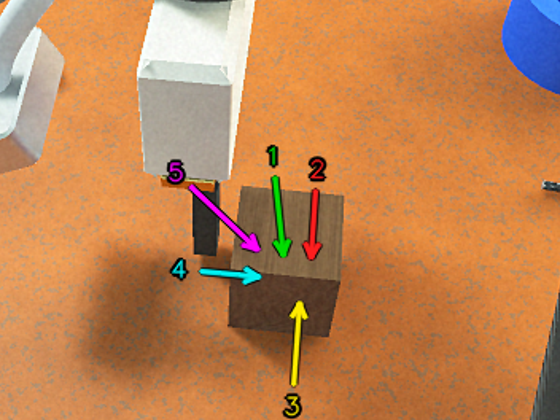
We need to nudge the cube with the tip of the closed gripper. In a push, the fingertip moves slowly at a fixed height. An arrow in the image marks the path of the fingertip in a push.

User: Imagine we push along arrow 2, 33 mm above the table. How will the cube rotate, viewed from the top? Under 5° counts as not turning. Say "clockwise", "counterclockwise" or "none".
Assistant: clockwise
